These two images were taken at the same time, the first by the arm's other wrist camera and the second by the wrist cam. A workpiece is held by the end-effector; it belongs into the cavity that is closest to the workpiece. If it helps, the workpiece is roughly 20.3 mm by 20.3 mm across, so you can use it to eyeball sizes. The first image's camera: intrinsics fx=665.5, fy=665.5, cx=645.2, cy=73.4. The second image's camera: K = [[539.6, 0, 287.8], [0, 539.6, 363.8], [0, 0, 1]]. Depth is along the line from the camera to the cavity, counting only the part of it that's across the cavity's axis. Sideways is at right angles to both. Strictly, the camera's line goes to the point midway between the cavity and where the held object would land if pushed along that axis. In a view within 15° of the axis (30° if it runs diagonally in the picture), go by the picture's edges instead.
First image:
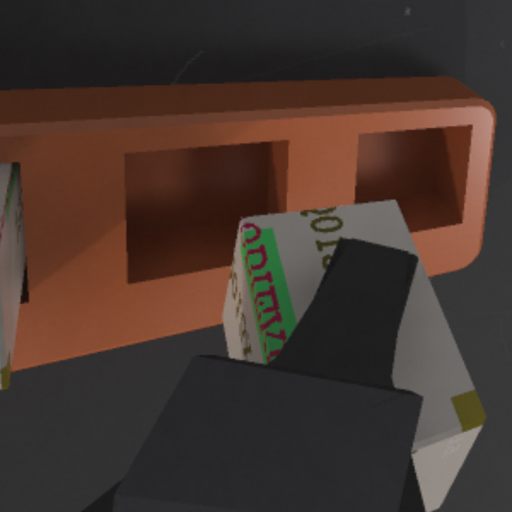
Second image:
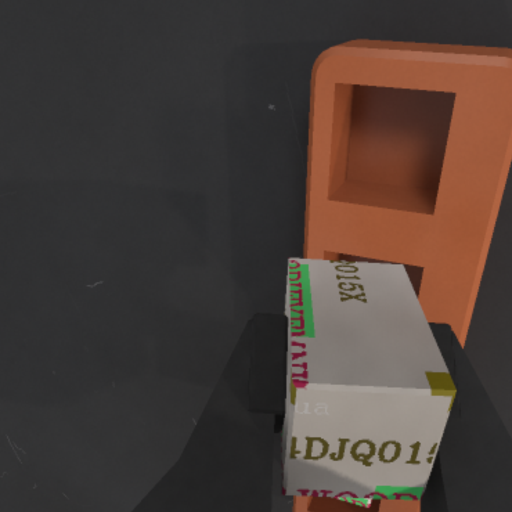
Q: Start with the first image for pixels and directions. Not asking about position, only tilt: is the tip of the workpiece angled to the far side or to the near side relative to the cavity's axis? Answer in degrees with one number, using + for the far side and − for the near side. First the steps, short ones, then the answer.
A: Tip at (310, 254)
10 mm back along its center line: (326, 309)
If it were straight, that would be at (328, 289)
The difference has a component of 19.8 px to the far side
At about 5.89 px/mm, that's 19.8 / 5.89 = 3.4 mm
Its tail end leans asin(3.4 / 10) = 20° that way, so its tip points to the near side
=> -20
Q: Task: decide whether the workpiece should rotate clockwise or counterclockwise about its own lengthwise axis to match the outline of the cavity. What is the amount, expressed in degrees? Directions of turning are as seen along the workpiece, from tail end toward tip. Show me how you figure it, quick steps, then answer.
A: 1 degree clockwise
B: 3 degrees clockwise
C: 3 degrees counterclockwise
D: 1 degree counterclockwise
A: Across its tip, its midline runs from (234, 266) to (376, 243)
Matched to the cavity, that would run from (234, 268) to (376, 241)
So it's rolled about 3° clockwise
=> C
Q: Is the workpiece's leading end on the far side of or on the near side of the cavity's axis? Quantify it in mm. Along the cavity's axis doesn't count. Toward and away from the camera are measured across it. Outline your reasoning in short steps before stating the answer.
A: The first image: tip at (310, 254), cavity at (211, 209)
The second image: tip at (338, 309), cavity at (367, 303)
Let g be the gap along the axis, d the offset away from the first image's camera, and s the offset to the right in the first image
s ≈ 9.6 mm
In the first image it looks 10.8 mm out along the axis: 0.45 g + 0.89 d - 0.07 s = 10.8
In the second image it looks 3.4 mm out along the axis: 0.5 g - 0.5 d - 0.7 s = 3.4
Solving: g = 22.0 mm, d = 1.8 mm
=> 1.8 mm to the far side
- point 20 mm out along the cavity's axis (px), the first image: (231, 270)
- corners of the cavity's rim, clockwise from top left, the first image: (124, 153), (289, 139), (284, 255), (127, 284)
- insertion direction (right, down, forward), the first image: [-0.62, -0.28, 0.73]
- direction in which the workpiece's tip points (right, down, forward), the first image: [-0.53, -0.60, 0.60]
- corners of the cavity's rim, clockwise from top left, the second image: (324, 250), (424, 267), (408, 353), (318, 334)
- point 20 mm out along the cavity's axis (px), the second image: (344, 348)
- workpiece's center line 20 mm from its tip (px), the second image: (349, 373)
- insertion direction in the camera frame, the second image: [0.34, -0.54, 0.77]
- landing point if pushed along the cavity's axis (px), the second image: (365, 263)
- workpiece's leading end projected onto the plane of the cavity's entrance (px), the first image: (278, 192)
